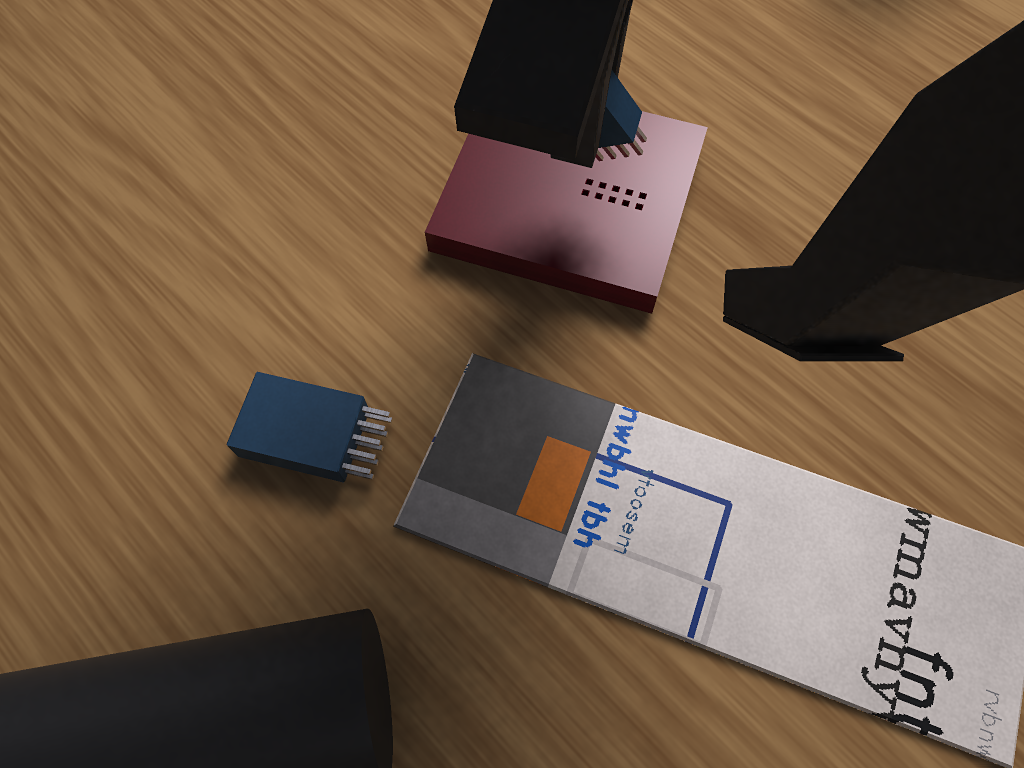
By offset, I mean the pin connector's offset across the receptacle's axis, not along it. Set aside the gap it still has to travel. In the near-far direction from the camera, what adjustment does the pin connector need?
Move it farther from the camera.
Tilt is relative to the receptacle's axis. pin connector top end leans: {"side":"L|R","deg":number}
{"side":"L","deg":34}
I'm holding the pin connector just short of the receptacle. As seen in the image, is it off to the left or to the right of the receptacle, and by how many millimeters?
To the left, 1 mm
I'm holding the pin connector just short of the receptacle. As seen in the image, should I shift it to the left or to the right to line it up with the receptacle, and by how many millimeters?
To the right, 1 mm
